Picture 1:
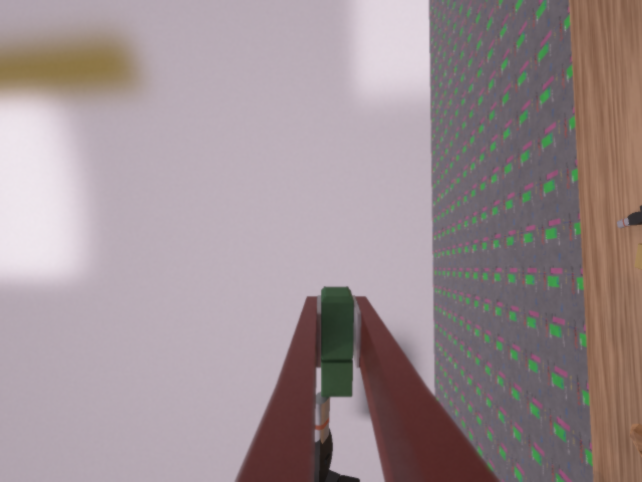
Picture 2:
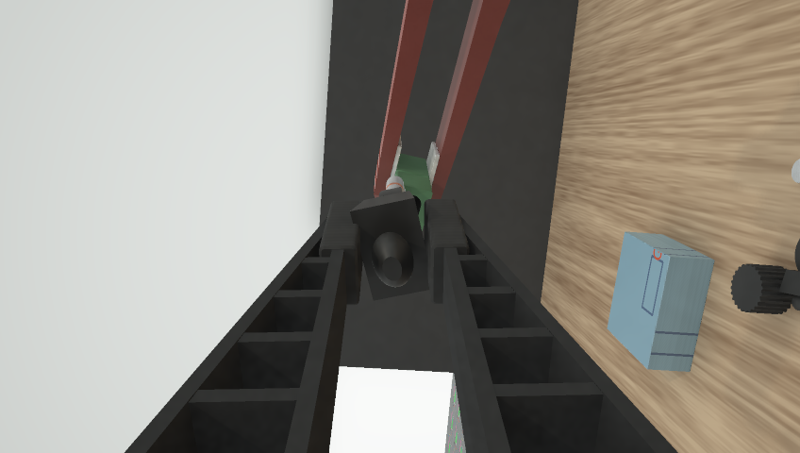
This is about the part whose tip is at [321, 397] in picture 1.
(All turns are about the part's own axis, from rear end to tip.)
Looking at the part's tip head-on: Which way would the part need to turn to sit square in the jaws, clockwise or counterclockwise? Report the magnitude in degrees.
counterclockwise, 12°
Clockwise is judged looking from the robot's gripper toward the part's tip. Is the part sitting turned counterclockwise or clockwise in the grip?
counterclockwise
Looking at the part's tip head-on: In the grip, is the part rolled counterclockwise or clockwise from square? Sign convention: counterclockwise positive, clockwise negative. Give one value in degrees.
-12
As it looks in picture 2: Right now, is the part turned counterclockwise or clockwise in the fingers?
counterclockwise
